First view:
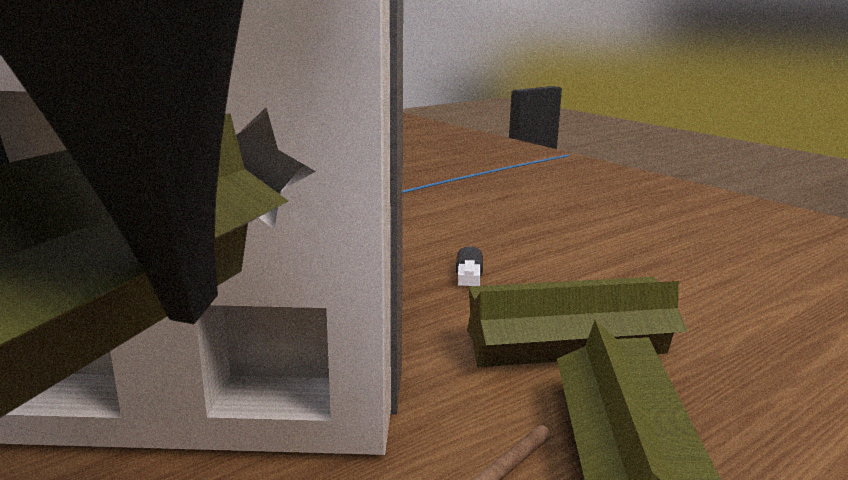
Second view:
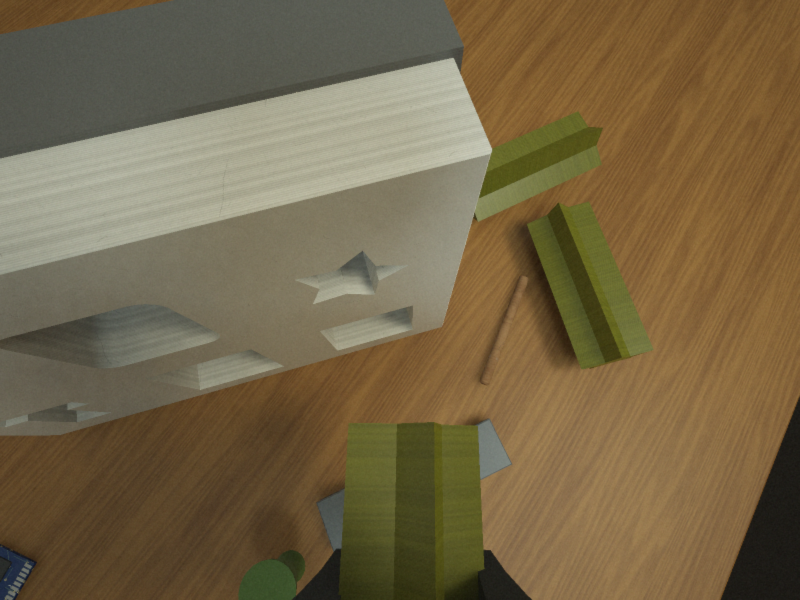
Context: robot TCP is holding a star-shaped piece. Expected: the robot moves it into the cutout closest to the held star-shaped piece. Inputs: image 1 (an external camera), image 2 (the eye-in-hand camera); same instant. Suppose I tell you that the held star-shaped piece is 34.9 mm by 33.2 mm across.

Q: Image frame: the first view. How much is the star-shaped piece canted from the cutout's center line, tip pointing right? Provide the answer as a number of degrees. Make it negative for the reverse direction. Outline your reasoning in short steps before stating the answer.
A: Tip at (213, 192)
50 mm back along its center line: (16, 269)
If it were straight, that would be at (106, 286)
The difference has a component of 94.9 px left
At about 6.62 px/mm, that's 94.9 / 6.62 = 14.3 mm
Its tail end leans asin(14.3 / 50) = 17° that way, so its tip points right
Answer: +17
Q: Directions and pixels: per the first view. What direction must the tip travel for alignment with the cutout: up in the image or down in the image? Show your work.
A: Tip at (213, 192), cutout at (249, 170)
Gap along the axis ≈ 48.3 mm
Pushed straight in, it lands at (267, 145)
Its miss has a component of 24.9 px up in the image
Scale that way ≈ 3.45 px/mm
Offset = 24.9 / 3.45 = 7.2 mm
Answer: Down
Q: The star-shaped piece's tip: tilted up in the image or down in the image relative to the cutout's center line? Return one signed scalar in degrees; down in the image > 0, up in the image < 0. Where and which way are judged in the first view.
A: +2
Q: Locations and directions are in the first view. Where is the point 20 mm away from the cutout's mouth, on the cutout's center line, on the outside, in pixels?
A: (229, 189)
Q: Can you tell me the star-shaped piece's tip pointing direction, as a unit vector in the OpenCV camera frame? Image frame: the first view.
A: [0.31, -0.30, 0.90]
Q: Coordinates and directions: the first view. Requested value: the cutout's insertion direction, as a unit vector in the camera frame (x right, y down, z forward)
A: [0.03, -0.34, 0.94]
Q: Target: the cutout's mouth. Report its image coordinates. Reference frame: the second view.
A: (351, 280)
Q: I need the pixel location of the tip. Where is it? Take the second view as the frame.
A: (409, 425)
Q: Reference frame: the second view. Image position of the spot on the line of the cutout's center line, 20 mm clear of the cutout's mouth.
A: (367, 338)
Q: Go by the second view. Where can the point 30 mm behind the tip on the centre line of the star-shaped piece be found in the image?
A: (408, 552)
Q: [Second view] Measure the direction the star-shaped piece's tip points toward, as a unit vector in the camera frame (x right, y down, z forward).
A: [0.01, -0.95, 0.32]
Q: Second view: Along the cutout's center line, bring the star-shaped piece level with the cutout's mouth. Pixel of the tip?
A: (365, 266)
